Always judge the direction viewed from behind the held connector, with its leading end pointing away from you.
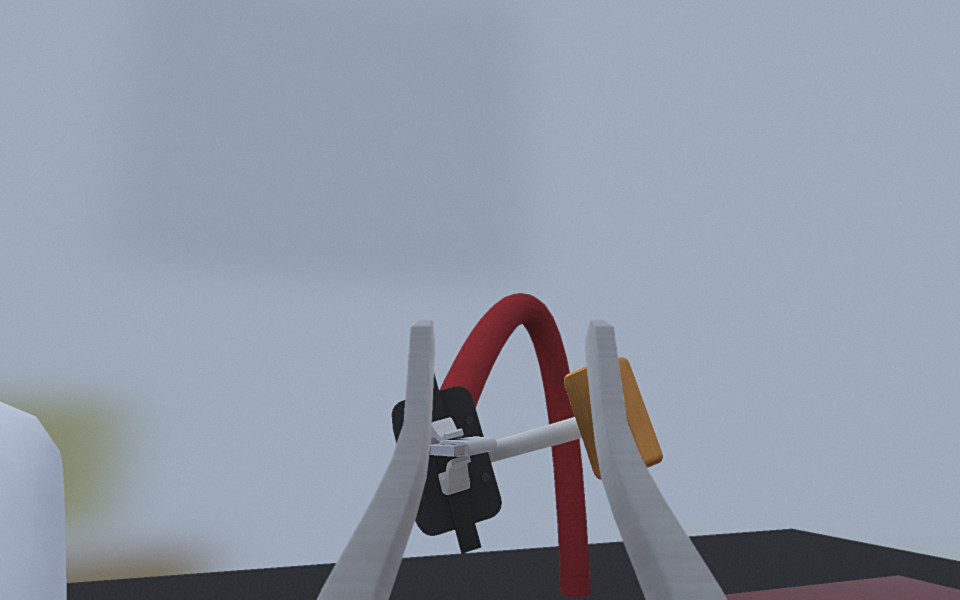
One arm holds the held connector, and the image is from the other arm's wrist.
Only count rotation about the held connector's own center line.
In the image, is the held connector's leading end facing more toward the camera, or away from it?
toward
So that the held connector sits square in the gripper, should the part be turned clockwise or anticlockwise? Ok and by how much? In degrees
clockwise, 19 deg
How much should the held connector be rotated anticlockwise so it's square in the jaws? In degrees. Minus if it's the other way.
-19
